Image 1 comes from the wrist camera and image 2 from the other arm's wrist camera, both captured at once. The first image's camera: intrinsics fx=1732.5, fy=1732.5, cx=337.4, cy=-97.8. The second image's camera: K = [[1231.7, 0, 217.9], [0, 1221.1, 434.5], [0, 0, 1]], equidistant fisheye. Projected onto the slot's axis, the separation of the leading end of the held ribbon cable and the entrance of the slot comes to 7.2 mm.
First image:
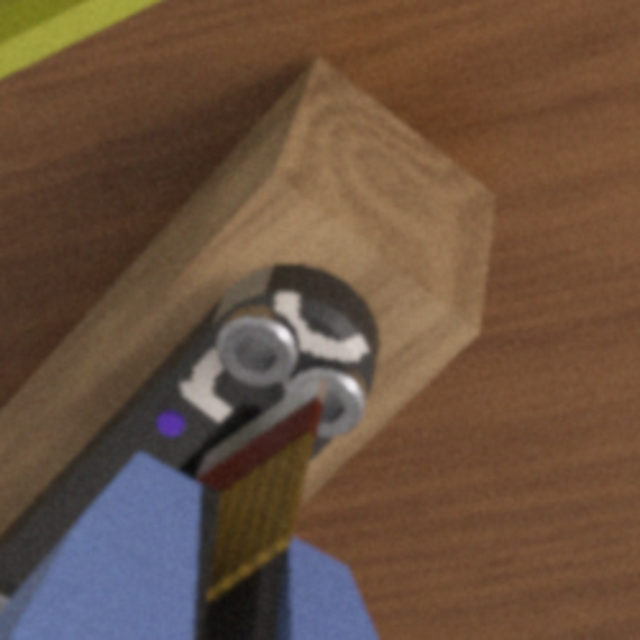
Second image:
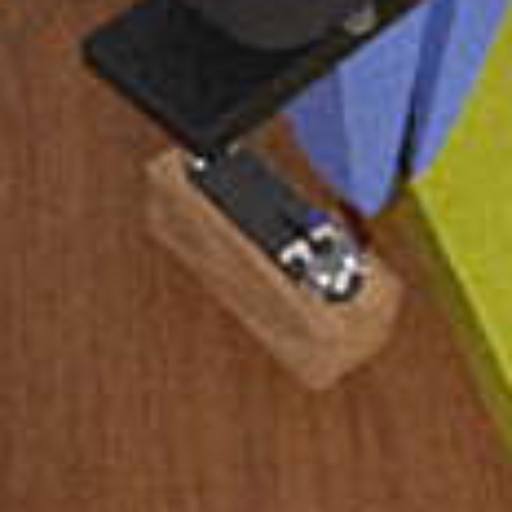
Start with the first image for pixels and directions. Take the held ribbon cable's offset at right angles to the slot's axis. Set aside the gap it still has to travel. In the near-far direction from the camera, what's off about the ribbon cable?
It's too near the camera.

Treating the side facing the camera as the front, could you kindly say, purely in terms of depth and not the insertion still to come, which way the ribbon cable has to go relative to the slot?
Toward the back

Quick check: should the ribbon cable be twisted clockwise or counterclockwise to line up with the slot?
counterclockwise

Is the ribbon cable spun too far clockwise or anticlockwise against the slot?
clockwise

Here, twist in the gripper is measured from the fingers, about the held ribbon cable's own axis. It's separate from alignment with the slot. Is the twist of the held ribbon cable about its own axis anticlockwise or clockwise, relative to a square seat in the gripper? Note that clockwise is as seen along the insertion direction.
clockwise

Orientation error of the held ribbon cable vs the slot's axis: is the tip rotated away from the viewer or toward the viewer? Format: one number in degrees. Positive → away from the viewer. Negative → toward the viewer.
+15

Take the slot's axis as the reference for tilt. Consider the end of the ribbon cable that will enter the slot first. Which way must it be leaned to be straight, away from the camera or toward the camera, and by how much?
Toward the camera, 15°

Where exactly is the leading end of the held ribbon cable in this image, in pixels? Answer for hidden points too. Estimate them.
(266, 419)

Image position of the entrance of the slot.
(211, 451)

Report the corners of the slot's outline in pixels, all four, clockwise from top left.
(246, 400), (263, 414), (178, 501), (161, 488)

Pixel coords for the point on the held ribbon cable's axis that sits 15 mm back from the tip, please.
(239, 511)

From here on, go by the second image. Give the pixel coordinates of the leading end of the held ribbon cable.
(342, 238)

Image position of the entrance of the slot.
(297, 228)

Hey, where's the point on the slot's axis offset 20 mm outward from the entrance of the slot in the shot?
(306, 161)

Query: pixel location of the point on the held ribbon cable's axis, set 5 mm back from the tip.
(351, 225)

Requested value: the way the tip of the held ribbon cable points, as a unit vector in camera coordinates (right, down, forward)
[-0.25, 0.34, 0.91]

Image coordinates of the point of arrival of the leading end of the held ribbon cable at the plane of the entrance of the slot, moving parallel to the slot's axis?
(338, 261)

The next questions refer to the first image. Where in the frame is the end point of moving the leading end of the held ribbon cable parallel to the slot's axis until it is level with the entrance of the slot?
(283, 360)
